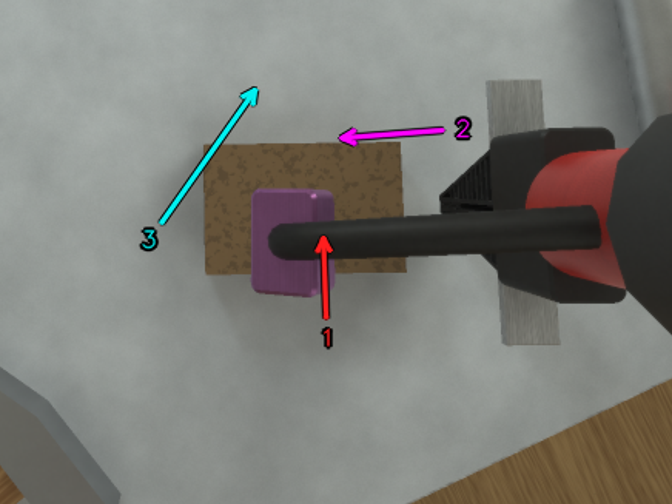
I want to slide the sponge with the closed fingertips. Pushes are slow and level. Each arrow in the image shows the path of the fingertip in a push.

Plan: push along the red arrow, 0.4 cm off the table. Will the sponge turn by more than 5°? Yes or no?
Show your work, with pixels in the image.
The push goes from [326, 317] to [323, 238].
In the image, it goes mostly up.
The center of mass is at [300, 206].
The push's line passes right of the center of mass.
Pushing up, right of the center of mass, turns it counterclockwise.
Answer: Yes
